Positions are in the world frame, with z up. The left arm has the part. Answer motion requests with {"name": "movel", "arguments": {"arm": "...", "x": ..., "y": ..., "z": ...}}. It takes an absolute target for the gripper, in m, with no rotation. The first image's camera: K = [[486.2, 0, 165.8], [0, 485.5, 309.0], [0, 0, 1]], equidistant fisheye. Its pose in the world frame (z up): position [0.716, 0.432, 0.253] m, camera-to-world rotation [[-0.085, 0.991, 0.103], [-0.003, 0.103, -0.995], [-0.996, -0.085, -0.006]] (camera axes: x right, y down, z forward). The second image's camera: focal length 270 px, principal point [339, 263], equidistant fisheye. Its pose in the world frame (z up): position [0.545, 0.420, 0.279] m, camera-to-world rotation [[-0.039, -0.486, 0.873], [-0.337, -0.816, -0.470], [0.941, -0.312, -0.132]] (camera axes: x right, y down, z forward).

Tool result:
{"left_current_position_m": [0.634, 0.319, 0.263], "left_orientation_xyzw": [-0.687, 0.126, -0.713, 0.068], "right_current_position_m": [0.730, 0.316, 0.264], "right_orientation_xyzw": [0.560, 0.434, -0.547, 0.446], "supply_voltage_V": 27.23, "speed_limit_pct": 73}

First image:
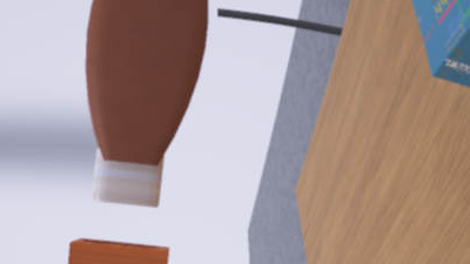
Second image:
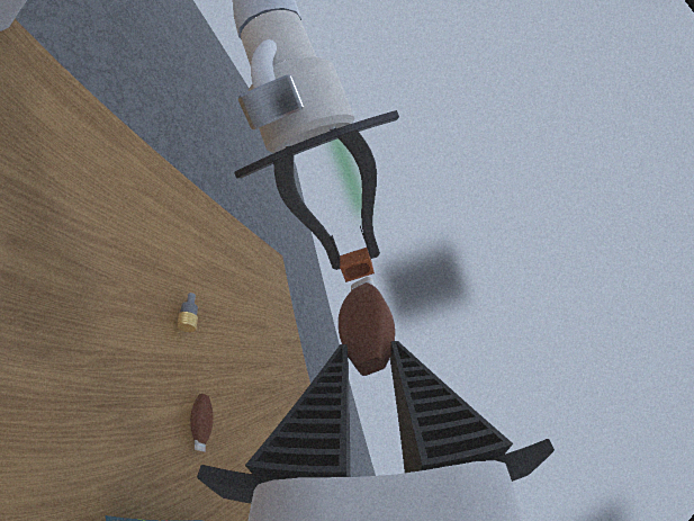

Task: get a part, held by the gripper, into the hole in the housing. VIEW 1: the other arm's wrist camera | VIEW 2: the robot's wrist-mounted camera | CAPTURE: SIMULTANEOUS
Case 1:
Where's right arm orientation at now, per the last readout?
[0.560, 0.434, -0.547, 0.446]
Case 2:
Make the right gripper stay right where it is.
{"name": "movel", "arguments": {"arm": "right", "x": 0.730, "y": 0.316, "z": 0.264}}
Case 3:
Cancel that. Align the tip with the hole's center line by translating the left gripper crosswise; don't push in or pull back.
{"name": "movel", "arguments": {"arm": "left", "x": 0.635, "y": 0.325, "z": 0.262}}
